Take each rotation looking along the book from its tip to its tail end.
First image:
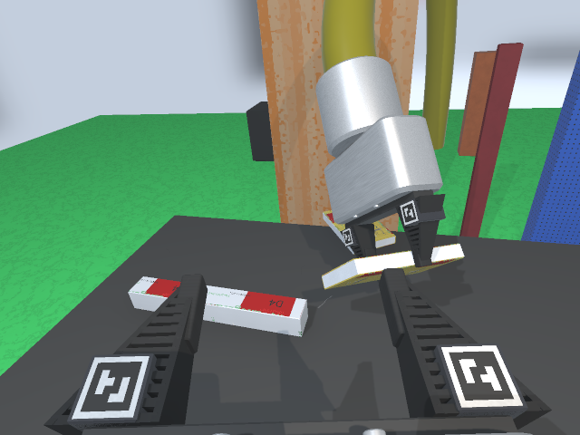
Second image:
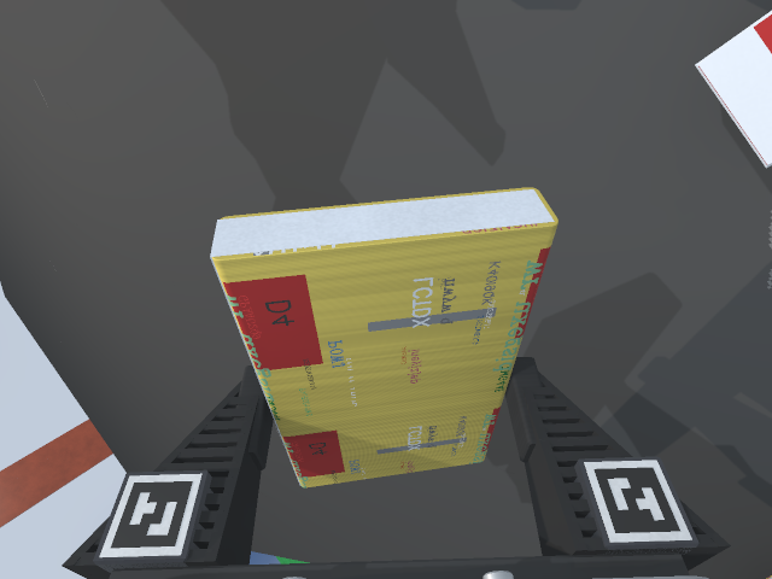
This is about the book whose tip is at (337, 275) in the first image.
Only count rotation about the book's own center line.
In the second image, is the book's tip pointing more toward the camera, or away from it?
toward

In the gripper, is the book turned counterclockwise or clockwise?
counterclockwise
